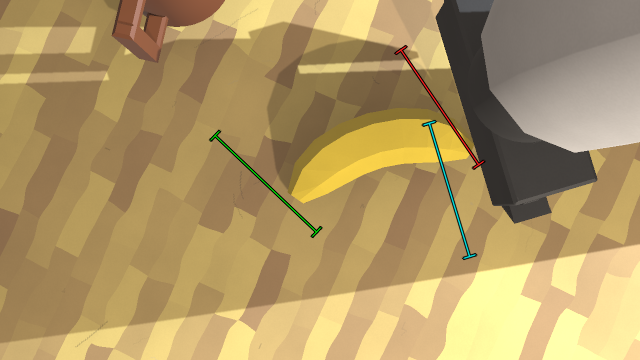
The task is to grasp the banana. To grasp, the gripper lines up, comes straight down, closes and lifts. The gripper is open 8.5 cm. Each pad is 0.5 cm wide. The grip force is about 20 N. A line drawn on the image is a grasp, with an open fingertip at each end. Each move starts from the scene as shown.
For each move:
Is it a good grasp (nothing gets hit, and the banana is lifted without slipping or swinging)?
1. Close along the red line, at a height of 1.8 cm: No.
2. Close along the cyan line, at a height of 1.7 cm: No.
